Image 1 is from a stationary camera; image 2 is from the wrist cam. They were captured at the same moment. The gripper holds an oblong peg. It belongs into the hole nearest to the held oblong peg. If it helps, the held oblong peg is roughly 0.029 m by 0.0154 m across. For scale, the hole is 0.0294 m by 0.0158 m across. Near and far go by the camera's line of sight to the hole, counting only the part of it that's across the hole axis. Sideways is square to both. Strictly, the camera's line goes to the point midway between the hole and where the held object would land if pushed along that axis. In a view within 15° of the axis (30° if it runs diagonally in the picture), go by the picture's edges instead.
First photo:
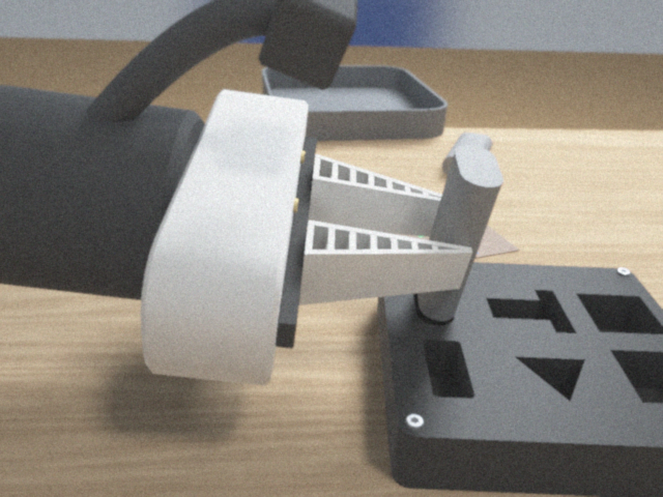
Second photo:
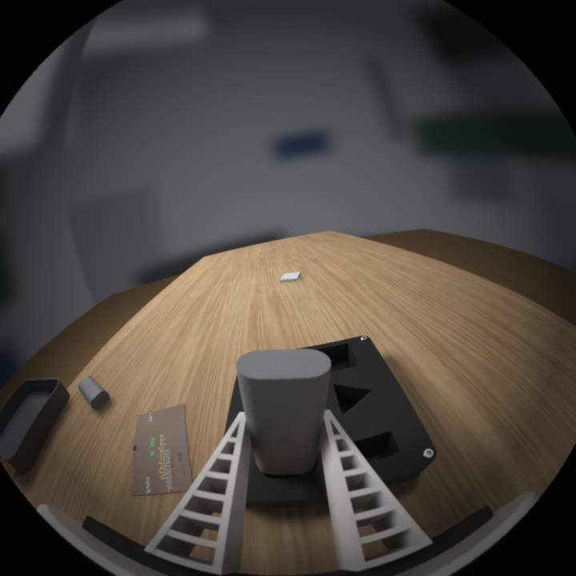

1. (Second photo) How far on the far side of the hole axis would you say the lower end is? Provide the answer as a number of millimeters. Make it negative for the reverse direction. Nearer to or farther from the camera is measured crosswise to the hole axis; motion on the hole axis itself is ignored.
+1
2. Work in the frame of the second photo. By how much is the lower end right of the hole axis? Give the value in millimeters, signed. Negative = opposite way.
-1
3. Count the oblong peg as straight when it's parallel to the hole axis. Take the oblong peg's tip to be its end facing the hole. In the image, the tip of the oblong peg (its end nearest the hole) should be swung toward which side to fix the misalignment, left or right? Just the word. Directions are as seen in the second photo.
right
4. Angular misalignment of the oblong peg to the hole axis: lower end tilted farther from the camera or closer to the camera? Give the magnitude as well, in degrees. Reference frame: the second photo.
1.8° closer
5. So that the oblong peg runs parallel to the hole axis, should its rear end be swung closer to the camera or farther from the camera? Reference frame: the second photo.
closer
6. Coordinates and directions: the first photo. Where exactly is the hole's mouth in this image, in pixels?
[433, 305]
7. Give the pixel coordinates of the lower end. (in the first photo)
[435, 296]
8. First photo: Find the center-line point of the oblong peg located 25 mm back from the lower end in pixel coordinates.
[450, 251]
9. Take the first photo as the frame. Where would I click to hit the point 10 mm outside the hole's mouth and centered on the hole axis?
[436, 285]
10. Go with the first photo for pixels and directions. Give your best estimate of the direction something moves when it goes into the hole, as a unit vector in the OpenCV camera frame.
[-0.04, 0.87, 0.48]
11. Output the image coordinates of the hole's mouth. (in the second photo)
[289, 464]
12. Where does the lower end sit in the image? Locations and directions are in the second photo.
[285, 461]
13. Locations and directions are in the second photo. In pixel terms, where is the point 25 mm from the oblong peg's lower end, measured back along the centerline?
[285, 436]
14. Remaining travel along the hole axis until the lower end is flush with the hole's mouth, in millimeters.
4 mm
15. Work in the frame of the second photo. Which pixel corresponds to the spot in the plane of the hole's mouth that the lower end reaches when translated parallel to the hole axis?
[287, 464]
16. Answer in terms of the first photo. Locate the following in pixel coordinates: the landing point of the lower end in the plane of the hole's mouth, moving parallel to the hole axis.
[434, 304]
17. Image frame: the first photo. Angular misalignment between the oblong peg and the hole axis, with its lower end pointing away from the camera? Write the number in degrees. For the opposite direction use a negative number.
+8.0
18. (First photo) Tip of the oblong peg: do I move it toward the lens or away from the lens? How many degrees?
Toward the lens, 8.0°
